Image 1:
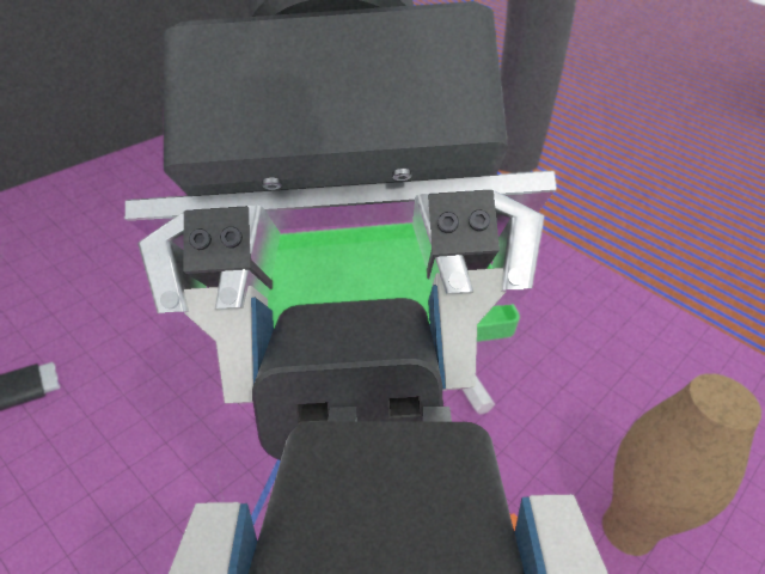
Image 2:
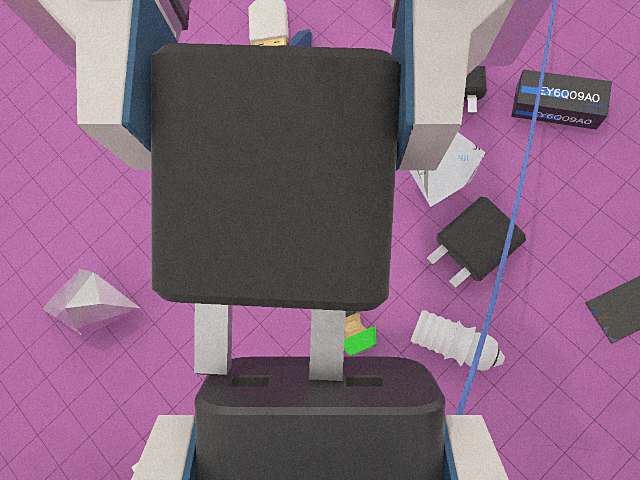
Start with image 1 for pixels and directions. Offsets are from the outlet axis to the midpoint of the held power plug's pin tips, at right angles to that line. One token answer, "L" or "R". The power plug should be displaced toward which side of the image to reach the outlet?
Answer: L
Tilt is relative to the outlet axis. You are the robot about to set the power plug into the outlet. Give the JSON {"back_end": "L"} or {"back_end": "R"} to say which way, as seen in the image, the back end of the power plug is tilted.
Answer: {"back_end": "L"}
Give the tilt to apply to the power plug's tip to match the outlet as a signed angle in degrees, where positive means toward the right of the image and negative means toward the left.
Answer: -2°
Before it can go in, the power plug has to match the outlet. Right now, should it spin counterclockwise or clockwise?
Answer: counterclockwise
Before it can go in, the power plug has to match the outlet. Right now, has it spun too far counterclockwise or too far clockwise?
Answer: clockwise
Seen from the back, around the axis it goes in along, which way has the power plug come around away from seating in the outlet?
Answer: Clockwise
